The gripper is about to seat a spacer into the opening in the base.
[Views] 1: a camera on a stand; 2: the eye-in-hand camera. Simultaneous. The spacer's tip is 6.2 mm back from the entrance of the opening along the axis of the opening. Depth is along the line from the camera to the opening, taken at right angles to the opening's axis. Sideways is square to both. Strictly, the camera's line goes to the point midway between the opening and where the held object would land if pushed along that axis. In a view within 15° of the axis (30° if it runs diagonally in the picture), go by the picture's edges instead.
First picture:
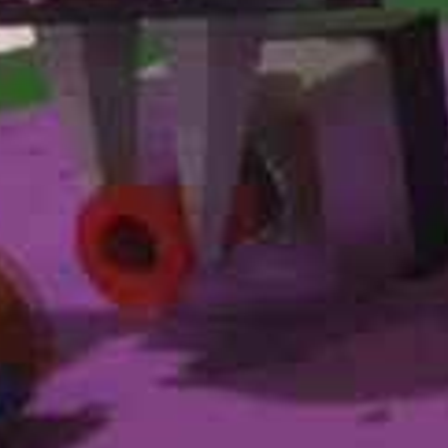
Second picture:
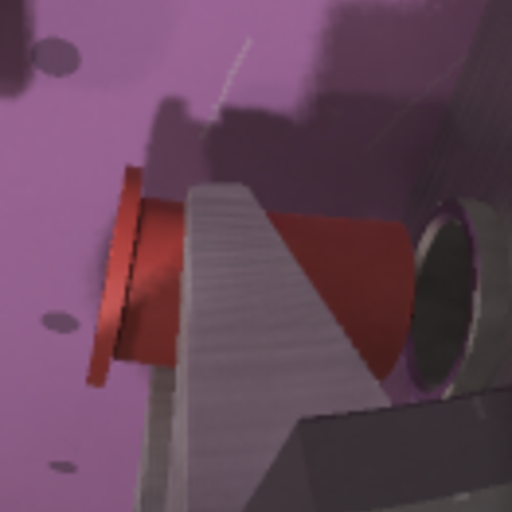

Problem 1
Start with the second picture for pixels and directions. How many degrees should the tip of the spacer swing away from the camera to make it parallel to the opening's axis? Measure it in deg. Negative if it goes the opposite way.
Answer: 0
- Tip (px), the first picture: [216, 203]
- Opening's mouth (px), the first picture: [232, 196]
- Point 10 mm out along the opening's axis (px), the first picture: [207, 208]
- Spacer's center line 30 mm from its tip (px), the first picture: [135, 244]
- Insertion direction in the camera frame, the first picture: [0.54, -0.31, 0.78]
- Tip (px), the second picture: [385, 301]
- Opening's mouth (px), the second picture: [434, 303]
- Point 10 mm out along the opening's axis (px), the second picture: [354, 300]
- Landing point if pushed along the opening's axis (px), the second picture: [434, 303]
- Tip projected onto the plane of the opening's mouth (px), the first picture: [232, 196]
